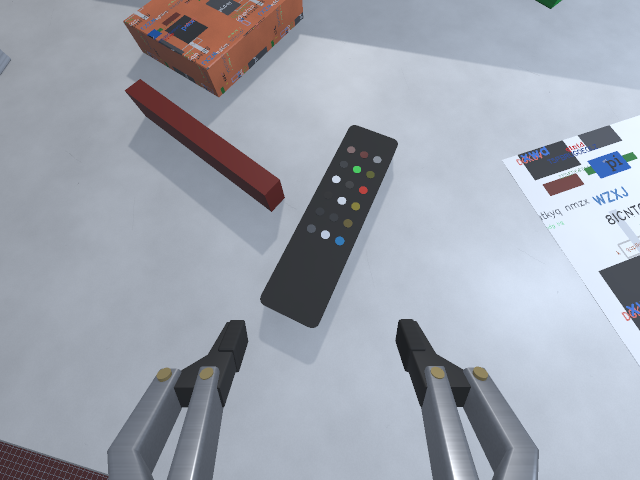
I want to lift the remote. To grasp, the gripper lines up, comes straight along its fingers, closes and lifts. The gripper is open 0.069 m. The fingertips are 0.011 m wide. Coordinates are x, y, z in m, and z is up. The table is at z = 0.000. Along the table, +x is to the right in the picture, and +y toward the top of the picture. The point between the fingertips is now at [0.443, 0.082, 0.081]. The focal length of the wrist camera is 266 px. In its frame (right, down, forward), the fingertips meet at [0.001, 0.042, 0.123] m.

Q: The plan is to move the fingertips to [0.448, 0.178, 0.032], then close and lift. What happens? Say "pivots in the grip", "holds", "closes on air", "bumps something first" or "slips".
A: closes on air
